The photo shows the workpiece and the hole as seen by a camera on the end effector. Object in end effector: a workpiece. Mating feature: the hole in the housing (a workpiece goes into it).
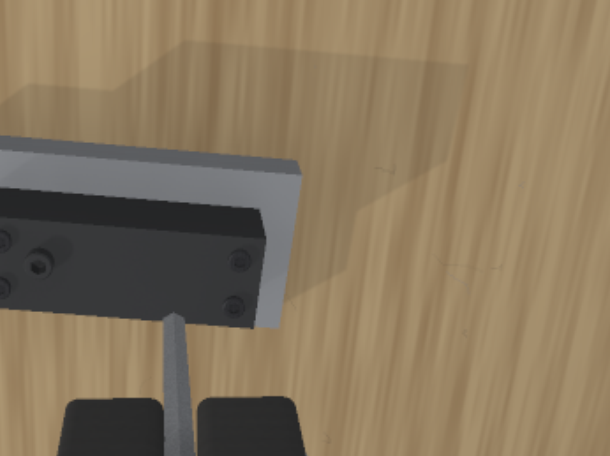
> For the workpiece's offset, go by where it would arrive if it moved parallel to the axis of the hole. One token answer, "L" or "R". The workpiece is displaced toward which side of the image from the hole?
R
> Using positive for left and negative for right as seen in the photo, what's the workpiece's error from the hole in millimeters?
-25 mm
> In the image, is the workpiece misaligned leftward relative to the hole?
No
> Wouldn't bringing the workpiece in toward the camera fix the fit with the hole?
No
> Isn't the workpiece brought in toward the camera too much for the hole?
Yes
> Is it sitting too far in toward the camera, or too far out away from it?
Too far in toward the camera
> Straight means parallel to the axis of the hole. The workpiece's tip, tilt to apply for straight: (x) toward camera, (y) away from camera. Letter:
x
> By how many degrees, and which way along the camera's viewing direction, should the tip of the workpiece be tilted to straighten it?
8.1° toward the camera
